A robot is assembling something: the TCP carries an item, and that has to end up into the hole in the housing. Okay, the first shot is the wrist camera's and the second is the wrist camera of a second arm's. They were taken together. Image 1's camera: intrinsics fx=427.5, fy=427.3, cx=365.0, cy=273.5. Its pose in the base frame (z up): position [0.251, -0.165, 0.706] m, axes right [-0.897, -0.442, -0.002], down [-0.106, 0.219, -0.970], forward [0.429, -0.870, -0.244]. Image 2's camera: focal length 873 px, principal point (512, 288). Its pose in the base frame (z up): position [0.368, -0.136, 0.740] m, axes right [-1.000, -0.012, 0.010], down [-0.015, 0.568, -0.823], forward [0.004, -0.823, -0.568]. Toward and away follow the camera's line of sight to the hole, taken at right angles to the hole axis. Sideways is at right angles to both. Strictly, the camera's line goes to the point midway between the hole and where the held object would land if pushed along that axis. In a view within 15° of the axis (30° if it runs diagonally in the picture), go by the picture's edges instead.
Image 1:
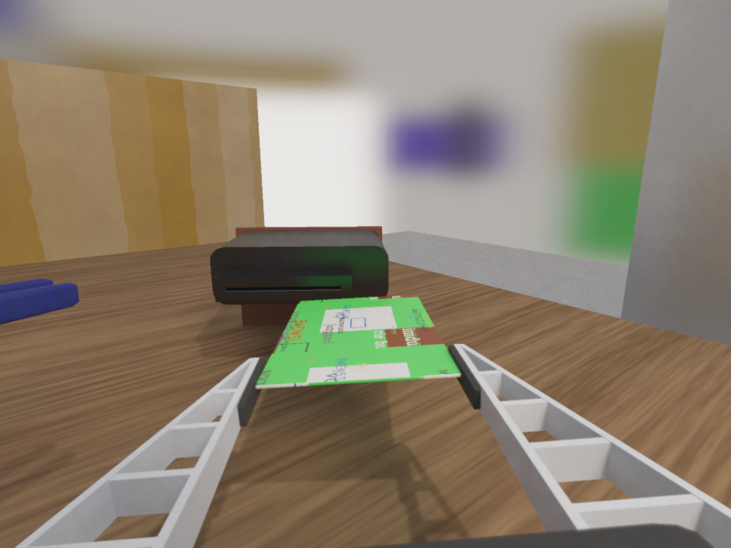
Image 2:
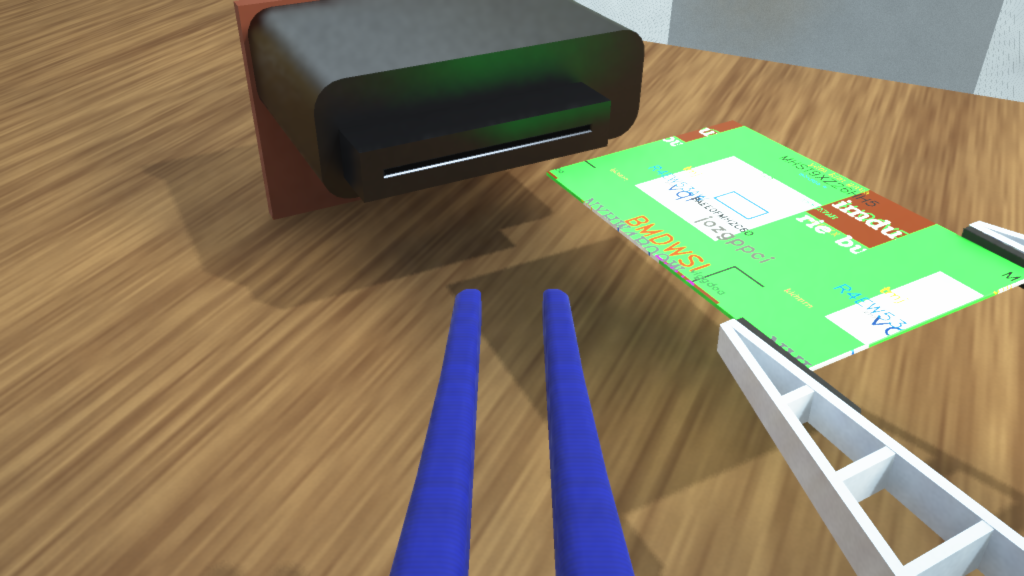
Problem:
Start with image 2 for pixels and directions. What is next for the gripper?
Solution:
Tilt the item's tail end 3.0 degrees to the far side, pivoting on its leading end. Turn it 2.9 degrees clockwise, as seen from its tail end. Move the item 22.0 mm toward the bottom of the picture and 28.0 mm to the near side. Then slide it straight in.
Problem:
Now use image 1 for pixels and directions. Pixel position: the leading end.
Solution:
(358, 298)
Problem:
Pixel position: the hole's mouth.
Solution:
(283, 288)
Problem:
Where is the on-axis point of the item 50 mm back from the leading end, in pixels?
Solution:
(358, 335)
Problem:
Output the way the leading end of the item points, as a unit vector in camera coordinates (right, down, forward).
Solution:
[-0.02, -0.20, 0.98]
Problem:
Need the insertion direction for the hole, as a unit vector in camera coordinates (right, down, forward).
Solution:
[-0.04, -0.24, 0.97]
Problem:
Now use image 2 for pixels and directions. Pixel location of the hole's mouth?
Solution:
(493, 149)
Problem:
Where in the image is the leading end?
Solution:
(643, 146)
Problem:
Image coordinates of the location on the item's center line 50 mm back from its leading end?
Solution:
(782, 232)
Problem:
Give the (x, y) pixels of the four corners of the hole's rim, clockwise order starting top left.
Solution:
(387, 169), (588, 125), (588, 131), (388, 175)
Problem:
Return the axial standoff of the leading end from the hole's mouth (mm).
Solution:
11.0 mm
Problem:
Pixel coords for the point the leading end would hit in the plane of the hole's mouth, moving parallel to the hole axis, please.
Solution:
(618, 129)
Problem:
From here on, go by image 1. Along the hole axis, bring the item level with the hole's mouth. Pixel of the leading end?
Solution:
(357, 292)
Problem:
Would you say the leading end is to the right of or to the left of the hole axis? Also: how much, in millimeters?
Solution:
Right, 35.2 mm
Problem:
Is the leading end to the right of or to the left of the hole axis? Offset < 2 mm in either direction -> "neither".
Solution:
Right
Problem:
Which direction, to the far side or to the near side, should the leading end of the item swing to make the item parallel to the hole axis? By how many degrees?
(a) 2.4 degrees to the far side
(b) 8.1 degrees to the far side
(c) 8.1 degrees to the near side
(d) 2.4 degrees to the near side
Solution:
d
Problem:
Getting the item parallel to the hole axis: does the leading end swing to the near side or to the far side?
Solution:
Near side
